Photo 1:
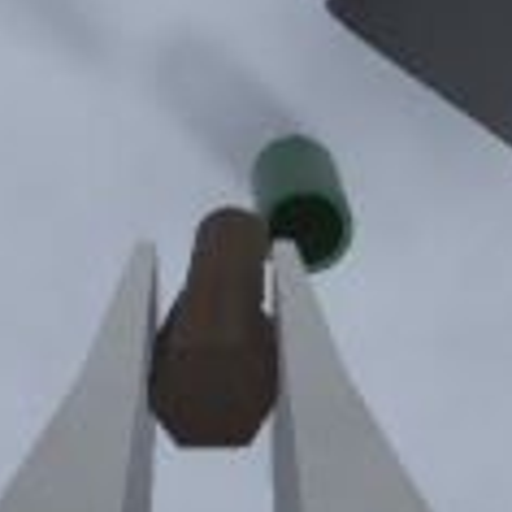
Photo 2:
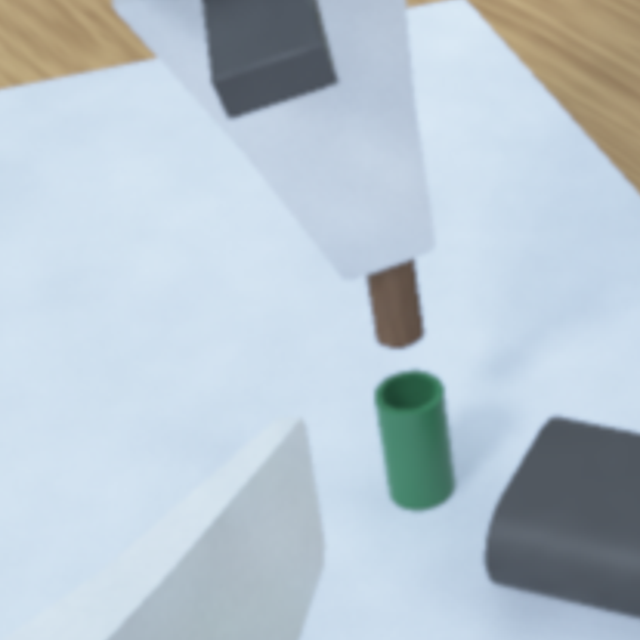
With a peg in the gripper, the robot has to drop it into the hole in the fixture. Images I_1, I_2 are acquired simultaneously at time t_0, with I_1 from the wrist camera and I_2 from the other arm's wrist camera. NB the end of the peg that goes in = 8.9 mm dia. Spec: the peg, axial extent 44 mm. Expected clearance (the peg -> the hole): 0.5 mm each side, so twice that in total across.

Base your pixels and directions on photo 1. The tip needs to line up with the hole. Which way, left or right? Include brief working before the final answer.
Tip at [231, 239], hole at [305, 229]
Gap along the axis ≈ 5.2 mm
Pushed straight in, it lands at [230, 225]
Its miss has a component of 73.4 px left
Scale that way ≈ 7.86 px/mm
Offset = 73.4 / 7.86 = 9.3 mm
Answer: right
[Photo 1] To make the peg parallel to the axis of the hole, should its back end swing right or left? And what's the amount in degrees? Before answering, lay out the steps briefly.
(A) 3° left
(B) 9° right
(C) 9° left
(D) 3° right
Tip at [231, 239]
30 mm back along its center line: [218, 336]
If it were straight, that would be at [234, 335]
The difference has a component of 15.9 px left
At about 9.82 px/mm, that's 15.9 / 9.82 = 1.6 mm
Its back end leans asin(1.6 / 30) = 3° that way, so its tip points right
Answer: D
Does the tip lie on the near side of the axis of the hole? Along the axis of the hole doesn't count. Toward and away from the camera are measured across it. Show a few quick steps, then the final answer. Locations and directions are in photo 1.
Photo 1: tip at [231, 239], hole at [305, 229]
Photo 2: tip at [400, 337], hole at [409, 392]
Let g be the gap along the axis, d the offset away from photo 1's camera, and s the offset to the right in photo 1
s ≈ -9.3 mm
In photo 1 it looks -0.6 mm out along the axis: 0.33 g + 0.94 d + 0.08 s = -0.6
In photo 2 it looks 10.0 mm out along the axis: 0.78 g - 0.12 d - 0.62 s = 10.0
Solving: g = 5.2 mm, d = -1.7 mm
Answer: yes
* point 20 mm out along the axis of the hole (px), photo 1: [316, 286]
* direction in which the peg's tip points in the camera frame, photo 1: [0.10, -0.24, 0.96]
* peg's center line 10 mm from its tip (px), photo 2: [393, 291]
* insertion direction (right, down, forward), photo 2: [-0.01, 0.81, 0.58]
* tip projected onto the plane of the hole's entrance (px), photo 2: [403, 359]
